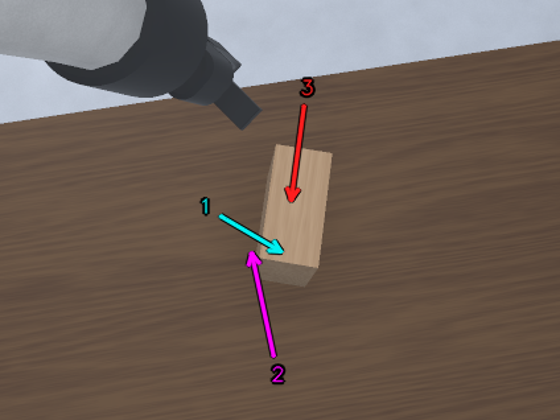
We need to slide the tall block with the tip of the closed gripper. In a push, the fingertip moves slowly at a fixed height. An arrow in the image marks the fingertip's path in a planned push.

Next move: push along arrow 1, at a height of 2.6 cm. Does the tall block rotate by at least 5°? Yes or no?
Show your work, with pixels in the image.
The push goes from (221, 216) to (280, 251).
In the image, it goes mostly right.
The center of mass is at (290, 218).
The push's line passes below the center of mass.
Pushing right, below the center of mass, turns it counterclockwise.
Answer: Yes
